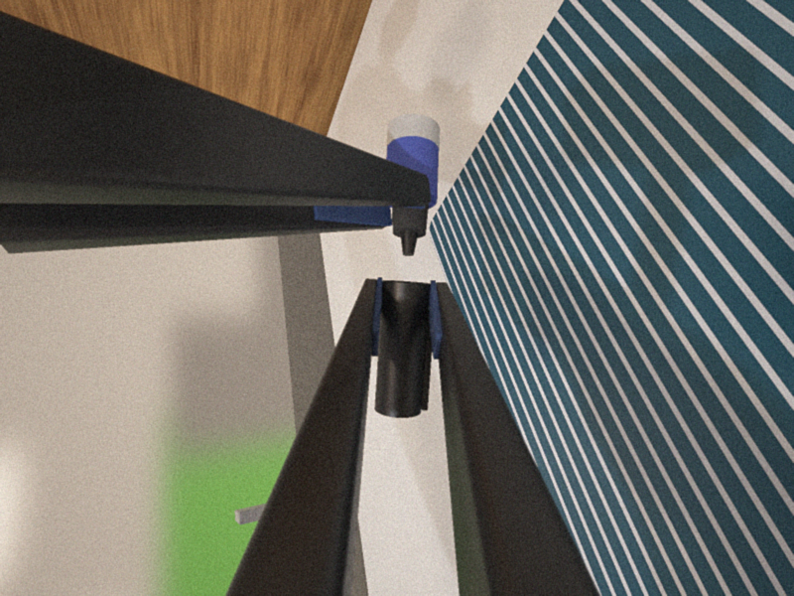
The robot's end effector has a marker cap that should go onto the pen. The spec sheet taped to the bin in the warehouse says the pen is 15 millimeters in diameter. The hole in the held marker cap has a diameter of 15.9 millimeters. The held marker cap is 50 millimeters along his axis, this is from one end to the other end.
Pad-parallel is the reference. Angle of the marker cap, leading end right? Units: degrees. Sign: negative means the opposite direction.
1
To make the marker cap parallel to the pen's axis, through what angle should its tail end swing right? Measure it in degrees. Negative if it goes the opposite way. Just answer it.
1
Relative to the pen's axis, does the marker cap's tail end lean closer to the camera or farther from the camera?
farther
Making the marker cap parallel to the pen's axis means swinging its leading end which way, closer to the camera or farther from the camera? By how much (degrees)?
farther, 14°
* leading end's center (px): [406, 281]
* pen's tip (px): [408, 254]
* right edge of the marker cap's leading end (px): [430, 283]
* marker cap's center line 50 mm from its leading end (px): [397, 408]
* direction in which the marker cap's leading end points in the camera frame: [0.07, -1.00, -0.07]
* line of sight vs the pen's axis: 74°
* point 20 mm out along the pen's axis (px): [406, 304]
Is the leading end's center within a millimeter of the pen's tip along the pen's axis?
no
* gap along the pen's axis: 11 mm
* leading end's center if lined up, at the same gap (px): [407, 282]
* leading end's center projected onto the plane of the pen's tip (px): [407, 253]
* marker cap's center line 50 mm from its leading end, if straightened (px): [400, 415]
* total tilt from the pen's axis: 14°
